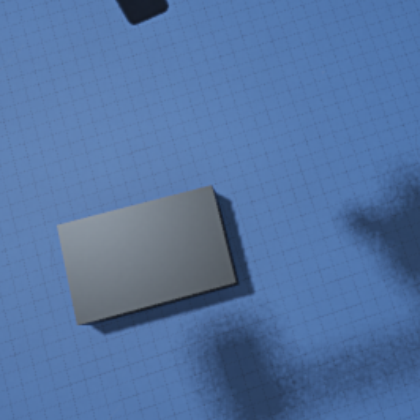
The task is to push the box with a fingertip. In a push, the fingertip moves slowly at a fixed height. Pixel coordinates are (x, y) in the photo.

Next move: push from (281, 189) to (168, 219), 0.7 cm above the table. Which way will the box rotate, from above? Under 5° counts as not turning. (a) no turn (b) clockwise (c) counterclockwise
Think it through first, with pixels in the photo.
In the photo, it goes mostly left.
The center of mass is at (150, 255).
The push's line passes above the center of mass.
Pushing left, above the center of mass, turns it counterclockwise.
Answer: c
